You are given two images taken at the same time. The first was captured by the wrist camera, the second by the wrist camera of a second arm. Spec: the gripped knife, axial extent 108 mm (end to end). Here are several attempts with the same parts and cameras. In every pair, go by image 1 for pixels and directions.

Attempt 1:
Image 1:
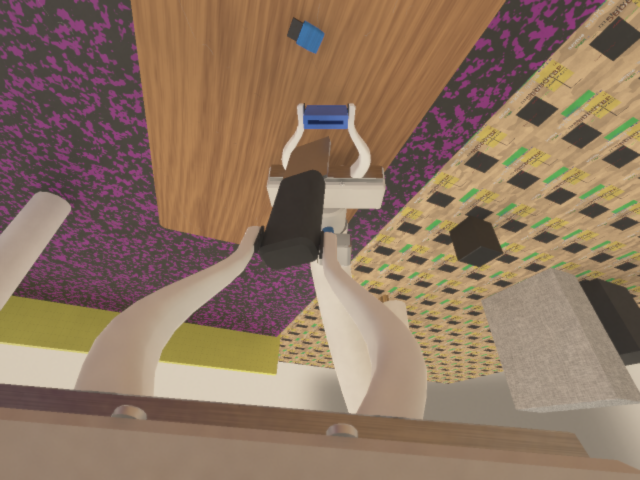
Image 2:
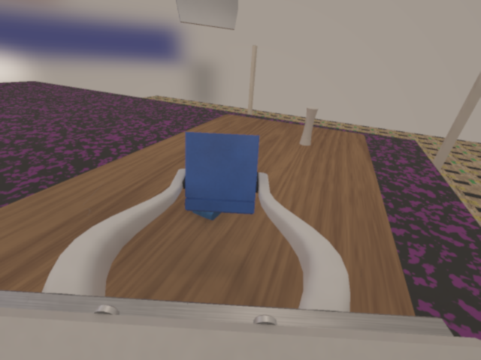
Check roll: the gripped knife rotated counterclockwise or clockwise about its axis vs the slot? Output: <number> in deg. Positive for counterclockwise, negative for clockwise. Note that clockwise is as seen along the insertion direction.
20

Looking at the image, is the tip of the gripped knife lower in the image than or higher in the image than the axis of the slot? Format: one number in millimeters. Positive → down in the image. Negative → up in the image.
1.5

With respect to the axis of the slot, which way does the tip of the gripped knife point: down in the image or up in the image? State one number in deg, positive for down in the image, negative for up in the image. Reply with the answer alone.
-6

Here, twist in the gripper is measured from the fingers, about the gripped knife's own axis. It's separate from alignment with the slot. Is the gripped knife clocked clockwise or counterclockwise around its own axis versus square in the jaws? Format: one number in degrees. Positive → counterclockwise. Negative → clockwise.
25
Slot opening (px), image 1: (325, 122)
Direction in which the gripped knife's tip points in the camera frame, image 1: [0.07, -0.67, 0.74]

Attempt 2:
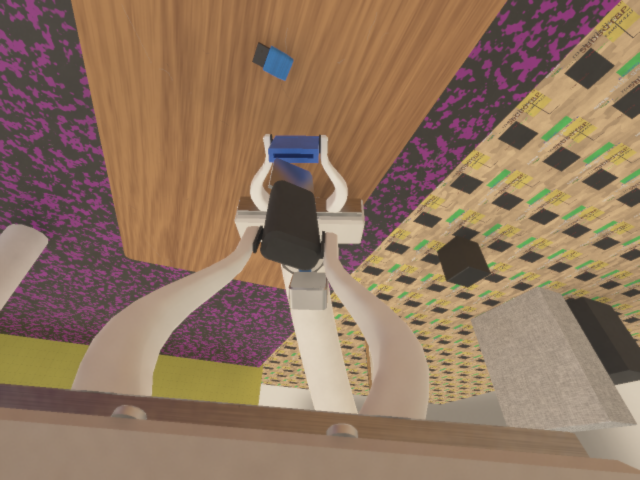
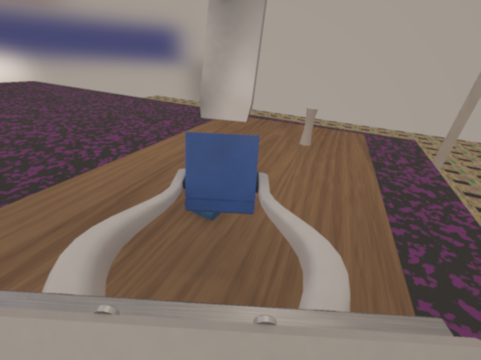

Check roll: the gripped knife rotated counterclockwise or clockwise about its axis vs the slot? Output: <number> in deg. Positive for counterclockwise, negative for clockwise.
-24

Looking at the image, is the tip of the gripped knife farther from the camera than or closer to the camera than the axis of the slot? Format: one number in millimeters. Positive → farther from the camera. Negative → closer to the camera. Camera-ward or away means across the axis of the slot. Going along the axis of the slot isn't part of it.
4.4

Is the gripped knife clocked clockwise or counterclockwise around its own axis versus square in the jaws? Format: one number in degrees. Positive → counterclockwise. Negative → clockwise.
-21
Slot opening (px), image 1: (293, 155)
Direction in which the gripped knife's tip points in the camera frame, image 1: [-0.06, -0.54, 0.84]

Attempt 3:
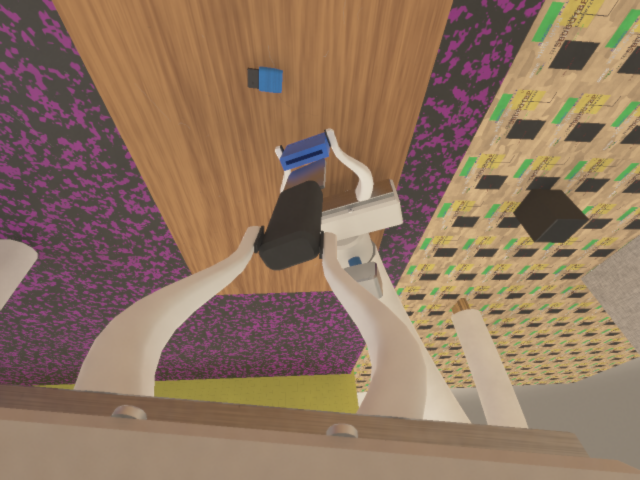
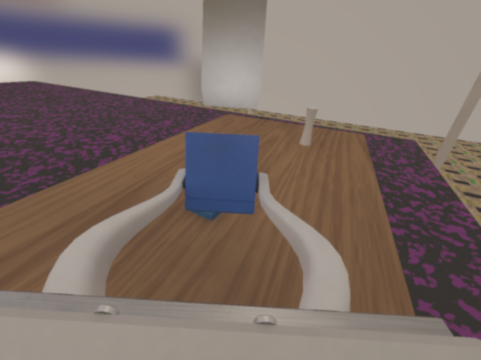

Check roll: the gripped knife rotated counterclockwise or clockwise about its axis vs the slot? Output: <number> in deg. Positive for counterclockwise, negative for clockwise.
5

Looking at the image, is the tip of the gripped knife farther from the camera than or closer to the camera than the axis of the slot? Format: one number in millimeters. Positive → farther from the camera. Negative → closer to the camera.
0.5

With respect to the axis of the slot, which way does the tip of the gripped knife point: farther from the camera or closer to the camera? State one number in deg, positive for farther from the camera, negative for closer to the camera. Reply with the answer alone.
0

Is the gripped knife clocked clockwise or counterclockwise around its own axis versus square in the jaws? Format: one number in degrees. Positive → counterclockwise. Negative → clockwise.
28
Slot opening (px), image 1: (303, 157)
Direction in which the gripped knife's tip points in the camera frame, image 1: [0.05, -0.54, 0.84]

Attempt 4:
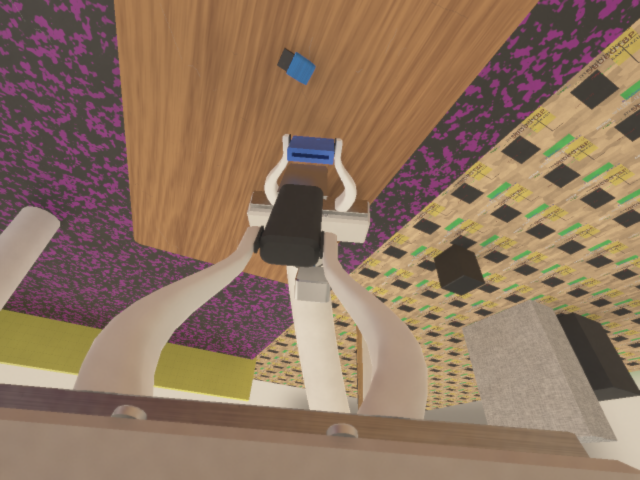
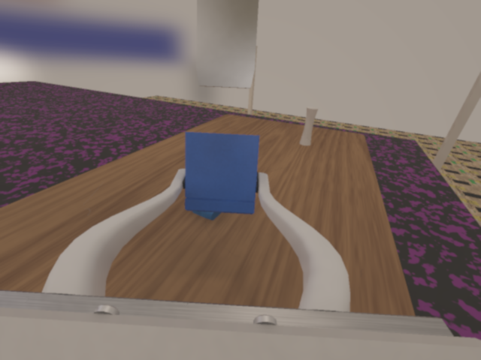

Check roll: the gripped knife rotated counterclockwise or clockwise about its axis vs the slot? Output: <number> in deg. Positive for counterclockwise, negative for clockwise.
0

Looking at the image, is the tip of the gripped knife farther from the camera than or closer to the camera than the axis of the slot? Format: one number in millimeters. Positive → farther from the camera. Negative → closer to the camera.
0.0

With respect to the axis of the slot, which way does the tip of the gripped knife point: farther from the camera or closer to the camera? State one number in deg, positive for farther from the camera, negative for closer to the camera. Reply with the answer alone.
0

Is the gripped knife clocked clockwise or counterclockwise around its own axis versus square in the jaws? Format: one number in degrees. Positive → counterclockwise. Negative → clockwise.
0
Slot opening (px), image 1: (310, 156)
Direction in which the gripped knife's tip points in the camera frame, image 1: [0.05, -0.54, 0.84]

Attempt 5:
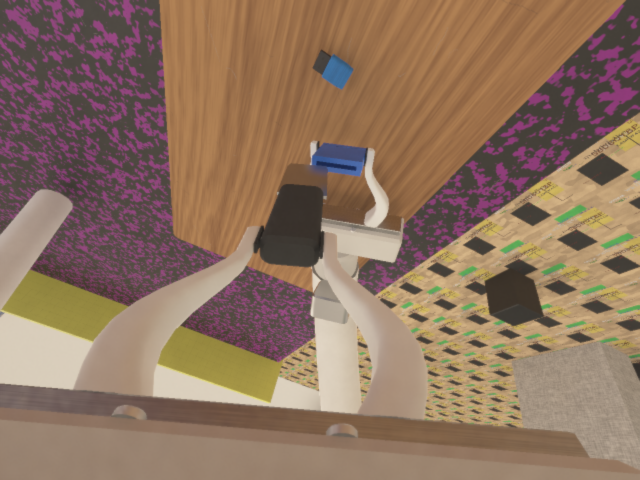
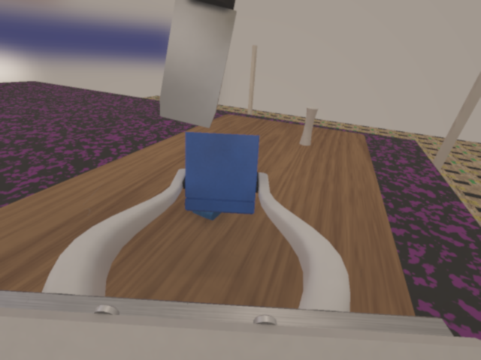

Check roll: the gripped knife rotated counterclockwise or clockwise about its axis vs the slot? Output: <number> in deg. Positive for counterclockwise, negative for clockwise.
0

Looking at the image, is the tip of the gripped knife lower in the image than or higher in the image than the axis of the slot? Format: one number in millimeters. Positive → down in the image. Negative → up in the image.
-0.5

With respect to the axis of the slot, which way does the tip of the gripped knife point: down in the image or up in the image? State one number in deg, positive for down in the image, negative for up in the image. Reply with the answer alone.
-1

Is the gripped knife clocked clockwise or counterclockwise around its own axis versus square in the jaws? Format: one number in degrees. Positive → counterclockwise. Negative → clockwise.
0
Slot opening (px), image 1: (336, 165)
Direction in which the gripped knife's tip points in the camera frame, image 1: [0.05, -0.54, 0.84]
